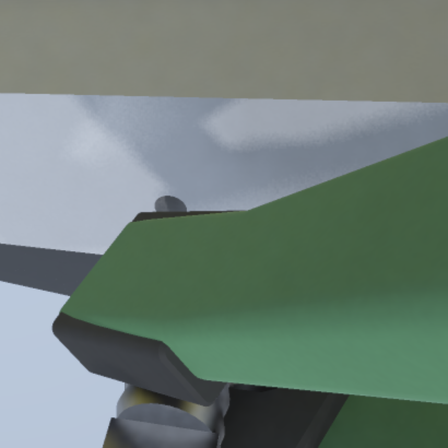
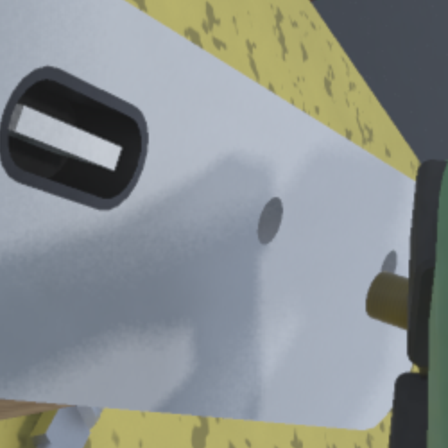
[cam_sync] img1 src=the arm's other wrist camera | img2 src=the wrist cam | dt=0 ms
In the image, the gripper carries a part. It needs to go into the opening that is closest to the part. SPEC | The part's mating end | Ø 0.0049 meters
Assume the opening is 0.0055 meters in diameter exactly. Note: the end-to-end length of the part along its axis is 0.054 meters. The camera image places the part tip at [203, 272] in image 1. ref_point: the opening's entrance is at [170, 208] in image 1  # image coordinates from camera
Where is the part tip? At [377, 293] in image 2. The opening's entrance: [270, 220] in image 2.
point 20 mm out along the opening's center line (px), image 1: [139, 293]
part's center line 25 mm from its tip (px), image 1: [171, 412]
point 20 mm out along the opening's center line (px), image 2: [434, 268]
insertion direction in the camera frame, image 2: [-0.89, -0.22, 0.39]
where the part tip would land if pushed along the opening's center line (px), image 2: [219, 245]
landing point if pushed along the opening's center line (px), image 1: [227, 192]
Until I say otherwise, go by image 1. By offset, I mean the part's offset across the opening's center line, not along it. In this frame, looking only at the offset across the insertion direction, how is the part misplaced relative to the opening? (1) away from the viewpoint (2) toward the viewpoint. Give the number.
2
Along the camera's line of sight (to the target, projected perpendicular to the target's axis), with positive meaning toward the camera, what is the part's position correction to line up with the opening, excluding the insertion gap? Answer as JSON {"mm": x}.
{"mm": -7}
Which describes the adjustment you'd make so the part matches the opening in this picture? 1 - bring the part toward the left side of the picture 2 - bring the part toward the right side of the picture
1
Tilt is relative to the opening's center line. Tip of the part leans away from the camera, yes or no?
Yes
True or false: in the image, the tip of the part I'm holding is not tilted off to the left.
False
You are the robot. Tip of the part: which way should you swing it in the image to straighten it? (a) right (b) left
a
